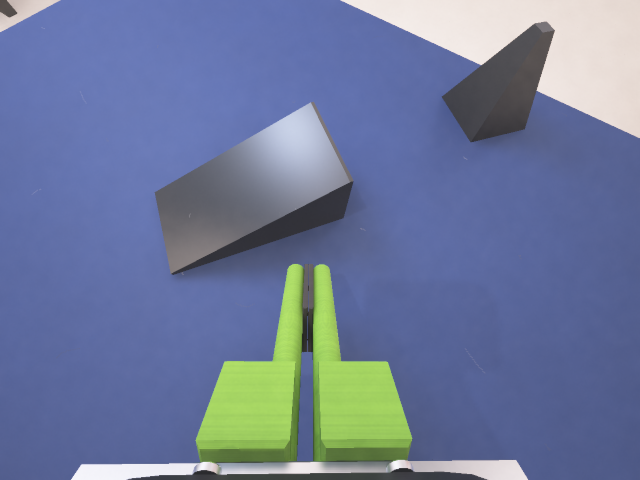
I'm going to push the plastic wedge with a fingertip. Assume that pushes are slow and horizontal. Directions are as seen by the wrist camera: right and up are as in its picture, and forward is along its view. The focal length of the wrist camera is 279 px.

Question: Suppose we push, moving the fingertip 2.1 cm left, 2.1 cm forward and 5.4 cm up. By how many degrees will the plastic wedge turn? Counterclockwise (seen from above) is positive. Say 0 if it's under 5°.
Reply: 0

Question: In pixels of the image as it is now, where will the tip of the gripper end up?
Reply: [272, 184]

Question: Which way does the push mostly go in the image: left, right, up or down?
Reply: up

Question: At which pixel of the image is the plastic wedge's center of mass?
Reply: [270, 187]

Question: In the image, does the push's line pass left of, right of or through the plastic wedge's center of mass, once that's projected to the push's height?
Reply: Through it

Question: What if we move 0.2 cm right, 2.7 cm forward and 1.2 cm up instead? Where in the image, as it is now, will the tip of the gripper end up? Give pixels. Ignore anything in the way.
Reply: [314, 256]

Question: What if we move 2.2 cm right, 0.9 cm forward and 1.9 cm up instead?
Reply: [349, 245]

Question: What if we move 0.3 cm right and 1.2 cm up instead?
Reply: [314, 259]

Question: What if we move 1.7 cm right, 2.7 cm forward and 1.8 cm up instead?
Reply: [338, 246]

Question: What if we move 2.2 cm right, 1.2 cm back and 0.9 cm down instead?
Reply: [355, 306]

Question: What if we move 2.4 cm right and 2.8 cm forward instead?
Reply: [349, 275]
